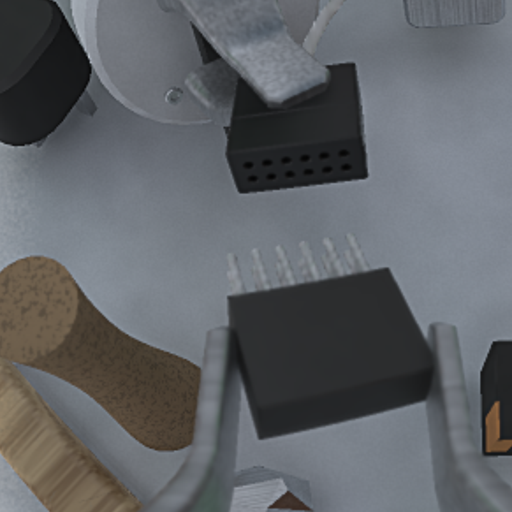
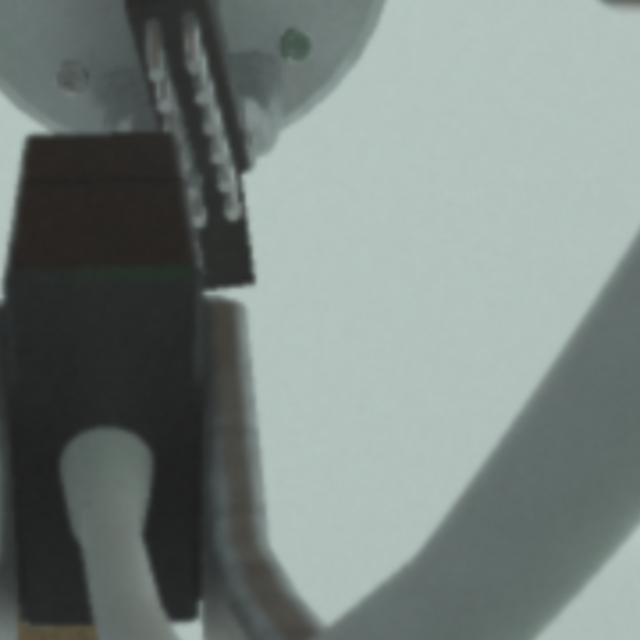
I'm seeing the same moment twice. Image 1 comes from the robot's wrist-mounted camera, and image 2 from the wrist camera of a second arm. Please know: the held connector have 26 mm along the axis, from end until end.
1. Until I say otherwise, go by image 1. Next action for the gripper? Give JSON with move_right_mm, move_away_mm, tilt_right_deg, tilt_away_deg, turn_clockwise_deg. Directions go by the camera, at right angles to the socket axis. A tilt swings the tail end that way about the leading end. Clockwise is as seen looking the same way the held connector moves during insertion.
{"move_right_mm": 0.7, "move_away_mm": 8.9, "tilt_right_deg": -16, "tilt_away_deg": 4, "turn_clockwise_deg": -13}

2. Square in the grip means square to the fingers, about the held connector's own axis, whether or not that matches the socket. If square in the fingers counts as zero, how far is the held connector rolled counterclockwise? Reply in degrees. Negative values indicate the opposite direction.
-5
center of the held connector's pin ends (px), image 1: (291, 255)
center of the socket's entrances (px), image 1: (297, 167)
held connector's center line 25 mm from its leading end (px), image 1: (346, 398)
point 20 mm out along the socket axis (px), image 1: (295, 250)
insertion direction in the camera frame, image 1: [0.00, -0.62, 0.78]
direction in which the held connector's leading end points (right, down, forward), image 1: [-0.29, -0.56, 0.78]
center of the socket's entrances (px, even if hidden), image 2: (103, 291)
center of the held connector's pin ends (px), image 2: (196, 147)
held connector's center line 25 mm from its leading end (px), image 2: (181, 12)
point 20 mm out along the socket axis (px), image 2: (102, 193)
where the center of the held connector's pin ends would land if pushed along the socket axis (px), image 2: (224, 274)
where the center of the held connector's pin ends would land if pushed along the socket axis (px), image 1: (295, 129)

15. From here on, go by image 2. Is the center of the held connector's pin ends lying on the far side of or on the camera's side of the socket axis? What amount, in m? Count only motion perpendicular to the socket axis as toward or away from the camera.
0.000 m
